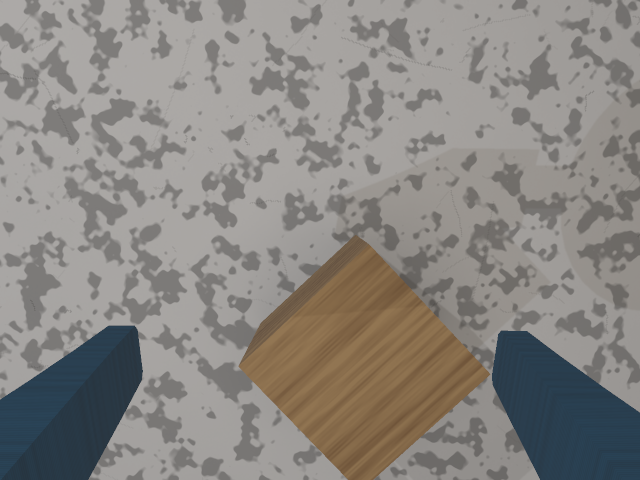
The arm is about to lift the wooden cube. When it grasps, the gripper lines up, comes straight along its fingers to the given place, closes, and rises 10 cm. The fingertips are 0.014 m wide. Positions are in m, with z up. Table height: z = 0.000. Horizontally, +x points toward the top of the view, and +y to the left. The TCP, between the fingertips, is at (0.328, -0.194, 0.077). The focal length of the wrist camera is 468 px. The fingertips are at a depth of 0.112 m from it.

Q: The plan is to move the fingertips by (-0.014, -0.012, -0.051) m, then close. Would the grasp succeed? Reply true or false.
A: true
